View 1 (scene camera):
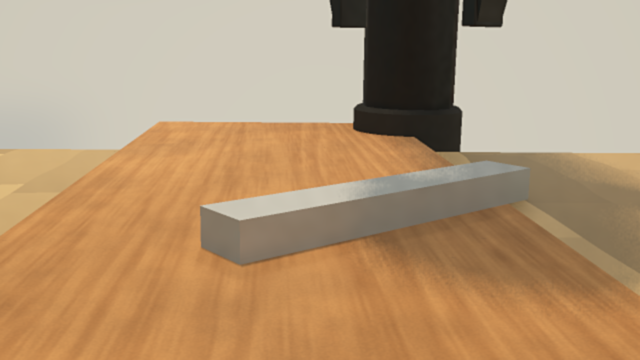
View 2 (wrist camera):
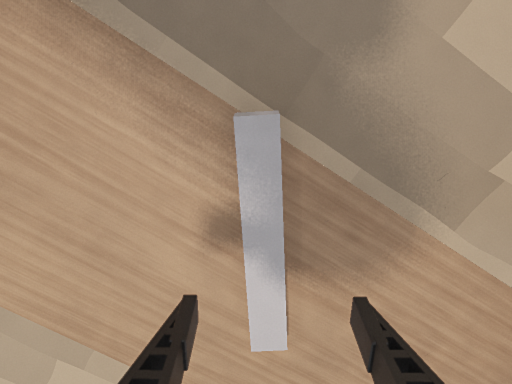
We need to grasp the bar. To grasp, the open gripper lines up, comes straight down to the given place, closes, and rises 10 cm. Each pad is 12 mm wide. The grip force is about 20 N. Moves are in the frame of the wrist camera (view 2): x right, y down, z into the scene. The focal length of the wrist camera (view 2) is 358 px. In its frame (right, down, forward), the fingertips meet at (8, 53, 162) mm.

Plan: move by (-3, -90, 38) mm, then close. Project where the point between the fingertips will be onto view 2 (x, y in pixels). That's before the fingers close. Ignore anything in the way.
(266, 125)

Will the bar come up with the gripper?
Yes.
